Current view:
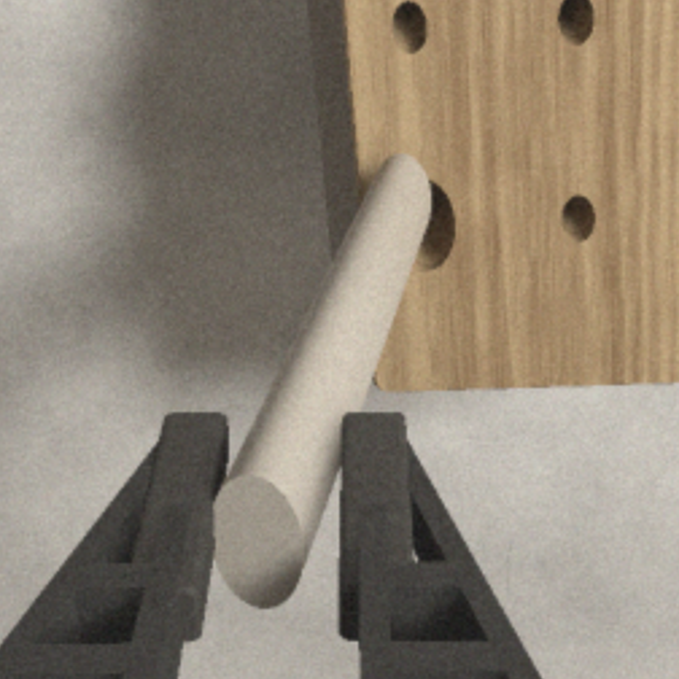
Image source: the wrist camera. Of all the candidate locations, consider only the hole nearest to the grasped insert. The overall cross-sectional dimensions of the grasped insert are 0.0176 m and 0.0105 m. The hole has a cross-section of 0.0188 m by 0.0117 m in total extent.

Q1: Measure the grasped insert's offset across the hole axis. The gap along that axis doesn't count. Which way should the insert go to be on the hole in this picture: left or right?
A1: right
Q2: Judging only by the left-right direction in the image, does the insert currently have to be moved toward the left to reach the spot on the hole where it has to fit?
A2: No
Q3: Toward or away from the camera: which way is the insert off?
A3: Toward the camera
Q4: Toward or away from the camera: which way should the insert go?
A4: Away from the camera
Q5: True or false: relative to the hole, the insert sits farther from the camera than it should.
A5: False
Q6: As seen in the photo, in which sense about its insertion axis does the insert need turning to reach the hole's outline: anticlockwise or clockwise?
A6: anticlockwise
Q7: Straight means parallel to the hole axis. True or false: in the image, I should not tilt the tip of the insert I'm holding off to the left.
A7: False
